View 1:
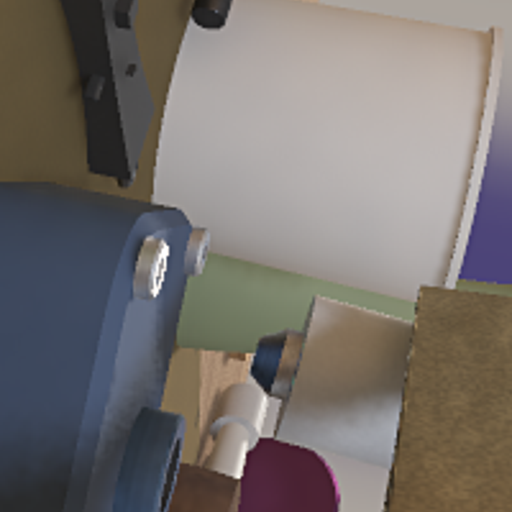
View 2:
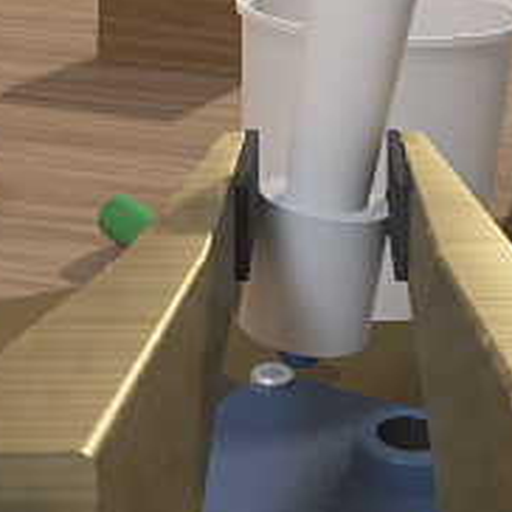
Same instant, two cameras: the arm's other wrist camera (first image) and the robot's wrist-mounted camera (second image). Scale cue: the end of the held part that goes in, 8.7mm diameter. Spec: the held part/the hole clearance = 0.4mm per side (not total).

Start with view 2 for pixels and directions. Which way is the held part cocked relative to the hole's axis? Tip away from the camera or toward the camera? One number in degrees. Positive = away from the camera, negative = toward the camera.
-2

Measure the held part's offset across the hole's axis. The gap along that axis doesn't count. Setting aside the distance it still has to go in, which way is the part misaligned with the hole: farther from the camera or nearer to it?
Farther

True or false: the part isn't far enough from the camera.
False

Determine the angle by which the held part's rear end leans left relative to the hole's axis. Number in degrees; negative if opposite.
-6

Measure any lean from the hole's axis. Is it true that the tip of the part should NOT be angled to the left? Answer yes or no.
yes
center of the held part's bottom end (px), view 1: (254, 355)
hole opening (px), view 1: (170, 475)
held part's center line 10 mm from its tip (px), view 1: (332, 376)
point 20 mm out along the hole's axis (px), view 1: (328, 505)
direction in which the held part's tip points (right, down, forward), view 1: [-0.95, -0.28, -0.12]
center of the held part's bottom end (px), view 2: (297, 361)
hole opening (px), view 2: (410, 433)
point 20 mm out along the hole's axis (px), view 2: (421, 298)
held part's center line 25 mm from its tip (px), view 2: (327, 192)
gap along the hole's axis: 7.2 mm
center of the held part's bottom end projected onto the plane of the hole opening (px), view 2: (294, 408)
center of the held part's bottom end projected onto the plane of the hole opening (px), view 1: (196, 344)

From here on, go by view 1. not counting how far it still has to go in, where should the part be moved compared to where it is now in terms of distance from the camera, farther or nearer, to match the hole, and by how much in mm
farther, 5.0 mm
